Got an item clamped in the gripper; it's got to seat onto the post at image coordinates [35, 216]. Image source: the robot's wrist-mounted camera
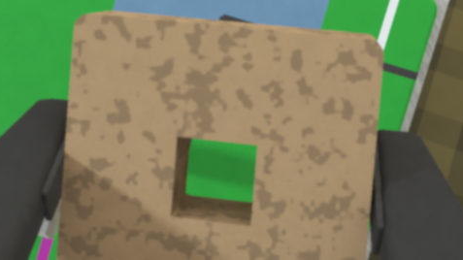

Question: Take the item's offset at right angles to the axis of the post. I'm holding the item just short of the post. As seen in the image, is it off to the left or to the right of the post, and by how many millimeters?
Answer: To the right, 29.5 mm
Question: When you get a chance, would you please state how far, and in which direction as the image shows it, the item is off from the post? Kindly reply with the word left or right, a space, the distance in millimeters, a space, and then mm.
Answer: right 29.5 mm
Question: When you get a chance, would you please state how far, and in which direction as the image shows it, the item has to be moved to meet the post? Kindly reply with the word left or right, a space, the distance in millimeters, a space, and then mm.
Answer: left 29.5 mm
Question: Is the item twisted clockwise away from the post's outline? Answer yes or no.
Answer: No
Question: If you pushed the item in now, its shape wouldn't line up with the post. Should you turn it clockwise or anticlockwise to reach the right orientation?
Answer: Turn it clockwise.
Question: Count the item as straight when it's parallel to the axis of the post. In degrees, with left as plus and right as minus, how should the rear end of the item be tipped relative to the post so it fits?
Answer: -3°
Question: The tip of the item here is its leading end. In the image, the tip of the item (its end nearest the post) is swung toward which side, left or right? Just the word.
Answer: right
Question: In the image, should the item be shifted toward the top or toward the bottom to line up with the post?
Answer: Toward the bottom
